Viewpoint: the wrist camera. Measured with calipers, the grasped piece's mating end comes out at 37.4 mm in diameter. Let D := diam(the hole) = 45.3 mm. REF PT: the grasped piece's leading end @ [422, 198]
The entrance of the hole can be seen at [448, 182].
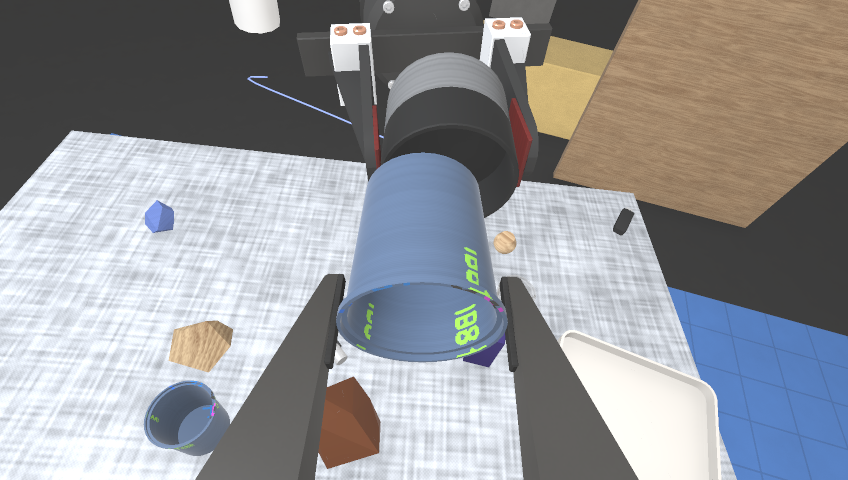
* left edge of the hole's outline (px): [384, 183]
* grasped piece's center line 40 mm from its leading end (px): [422, 303]
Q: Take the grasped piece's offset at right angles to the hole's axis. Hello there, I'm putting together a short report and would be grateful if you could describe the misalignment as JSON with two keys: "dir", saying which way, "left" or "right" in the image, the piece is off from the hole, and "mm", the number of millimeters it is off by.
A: {"dir": "left", "mm": 9}
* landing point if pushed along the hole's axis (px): [423, 176]
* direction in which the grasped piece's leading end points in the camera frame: [0.00, -0.79, 0.61]
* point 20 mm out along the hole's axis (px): [450, 226]
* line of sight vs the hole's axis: 44 degrees
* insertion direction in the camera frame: [0.01, -0.80, 0.60]
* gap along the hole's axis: 11 mm
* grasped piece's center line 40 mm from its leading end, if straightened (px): [420, 305]
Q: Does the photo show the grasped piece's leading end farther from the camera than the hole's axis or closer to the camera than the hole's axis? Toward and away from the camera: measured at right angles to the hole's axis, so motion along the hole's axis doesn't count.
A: closer
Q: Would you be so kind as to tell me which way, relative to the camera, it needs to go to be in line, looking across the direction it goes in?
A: Away from the camera
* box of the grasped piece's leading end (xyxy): [365, 153, 479, 234]
